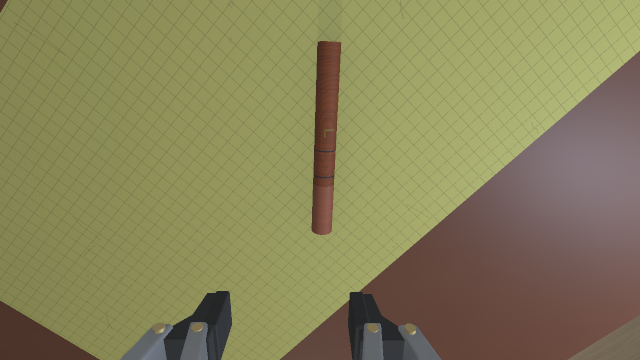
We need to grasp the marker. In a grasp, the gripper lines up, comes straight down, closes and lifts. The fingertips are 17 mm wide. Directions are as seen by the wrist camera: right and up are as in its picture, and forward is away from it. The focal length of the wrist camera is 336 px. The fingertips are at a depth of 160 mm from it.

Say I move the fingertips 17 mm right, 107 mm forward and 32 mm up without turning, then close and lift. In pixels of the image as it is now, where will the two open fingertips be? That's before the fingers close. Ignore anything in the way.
[288, 215] and [359, 216]

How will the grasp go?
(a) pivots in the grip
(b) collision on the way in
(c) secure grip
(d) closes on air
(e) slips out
c

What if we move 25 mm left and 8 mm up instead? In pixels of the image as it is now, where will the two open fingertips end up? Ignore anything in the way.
[179, 290] and [297, 290]

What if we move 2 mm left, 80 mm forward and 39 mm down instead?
[257, 319] and [335, 319]

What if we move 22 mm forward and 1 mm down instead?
[241, 295] and [345, 295]

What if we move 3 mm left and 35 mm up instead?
[225, 233] and [343, 234]

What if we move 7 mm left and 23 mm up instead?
[215, 259] and [333, 260]

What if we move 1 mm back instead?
[230, 308] and [348, 308]
